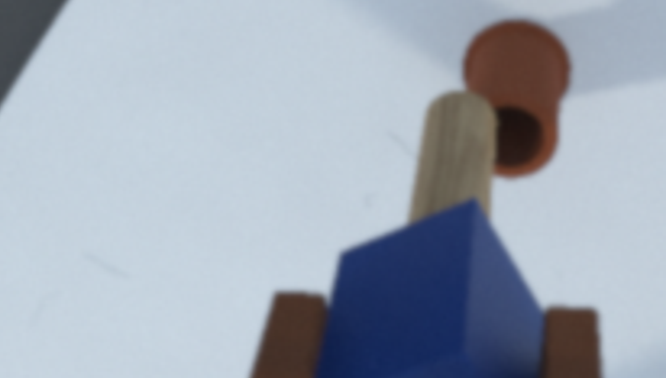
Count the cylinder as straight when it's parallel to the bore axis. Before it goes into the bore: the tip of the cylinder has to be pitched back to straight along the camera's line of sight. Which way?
Toward the lens
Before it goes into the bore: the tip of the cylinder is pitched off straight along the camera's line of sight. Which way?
Away from the lens
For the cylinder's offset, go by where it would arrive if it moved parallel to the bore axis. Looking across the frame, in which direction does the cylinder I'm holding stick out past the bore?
To the left.
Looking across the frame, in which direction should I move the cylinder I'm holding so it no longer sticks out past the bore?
To the right.
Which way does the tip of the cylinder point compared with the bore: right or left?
Left
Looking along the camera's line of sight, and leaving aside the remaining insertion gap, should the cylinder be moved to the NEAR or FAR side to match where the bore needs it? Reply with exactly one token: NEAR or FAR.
FAR
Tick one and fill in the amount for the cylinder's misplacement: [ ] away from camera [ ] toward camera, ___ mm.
Toward camera, 4 mm
